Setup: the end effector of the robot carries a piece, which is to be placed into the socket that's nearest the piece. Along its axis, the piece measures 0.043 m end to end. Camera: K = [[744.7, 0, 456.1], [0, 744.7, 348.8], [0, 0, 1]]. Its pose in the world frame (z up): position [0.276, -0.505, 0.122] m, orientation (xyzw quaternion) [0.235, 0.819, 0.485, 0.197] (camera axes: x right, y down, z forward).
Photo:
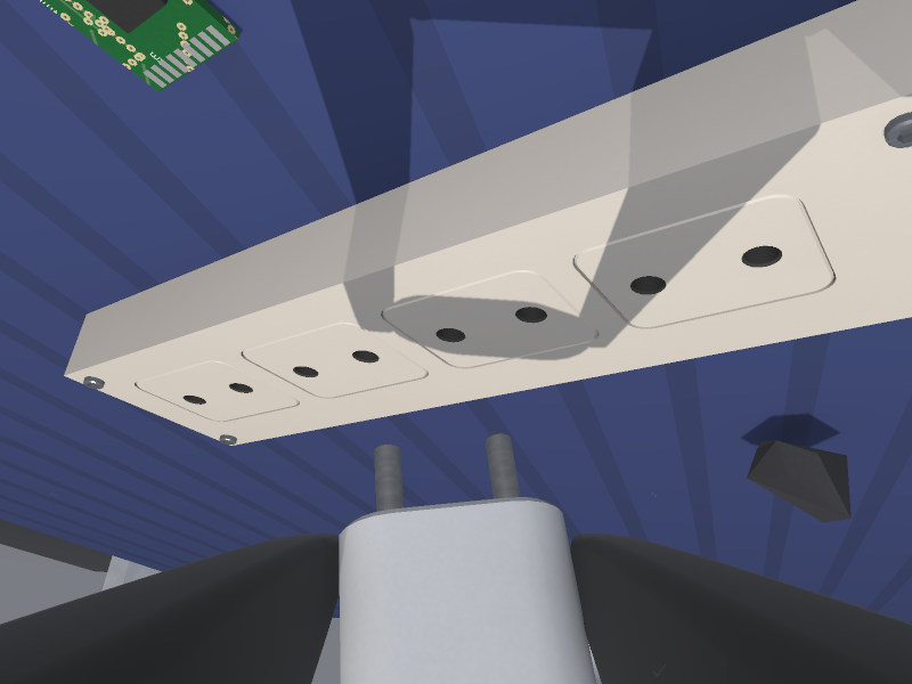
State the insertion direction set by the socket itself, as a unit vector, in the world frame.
[0.00, 0.00, -1.00]
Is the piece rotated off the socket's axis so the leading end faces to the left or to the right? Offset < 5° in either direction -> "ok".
Left
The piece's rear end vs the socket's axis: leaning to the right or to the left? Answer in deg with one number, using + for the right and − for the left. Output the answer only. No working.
11.1
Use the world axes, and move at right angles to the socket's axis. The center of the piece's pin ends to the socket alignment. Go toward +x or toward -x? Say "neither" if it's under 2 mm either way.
neither
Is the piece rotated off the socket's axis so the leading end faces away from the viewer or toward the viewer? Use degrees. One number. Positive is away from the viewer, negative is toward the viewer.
9.1
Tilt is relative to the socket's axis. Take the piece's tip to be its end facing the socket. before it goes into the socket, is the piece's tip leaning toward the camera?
no
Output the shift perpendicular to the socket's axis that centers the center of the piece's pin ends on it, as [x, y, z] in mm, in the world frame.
[-0.1, 10.6, 0.0]
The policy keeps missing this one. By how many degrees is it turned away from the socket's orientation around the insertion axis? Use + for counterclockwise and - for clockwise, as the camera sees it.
-35.1°
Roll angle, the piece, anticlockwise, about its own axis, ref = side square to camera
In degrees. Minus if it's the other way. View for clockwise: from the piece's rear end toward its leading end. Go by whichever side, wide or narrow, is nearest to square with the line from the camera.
-1.8
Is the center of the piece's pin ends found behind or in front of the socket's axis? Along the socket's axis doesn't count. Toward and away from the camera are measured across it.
In front
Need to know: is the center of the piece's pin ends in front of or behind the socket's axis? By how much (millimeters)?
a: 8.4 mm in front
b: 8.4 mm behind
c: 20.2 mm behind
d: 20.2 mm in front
a
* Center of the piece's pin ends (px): (442, 442)
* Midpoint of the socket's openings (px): (489, 325)
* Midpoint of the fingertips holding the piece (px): (456, 561)
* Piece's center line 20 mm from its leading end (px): (454, 556)
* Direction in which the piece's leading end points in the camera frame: [-0.10, -0.81, 0.58]
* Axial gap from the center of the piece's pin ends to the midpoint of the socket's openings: 28.3 mm
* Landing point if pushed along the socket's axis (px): (458, 300)
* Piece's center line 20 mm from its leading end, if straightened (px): (429, 561)
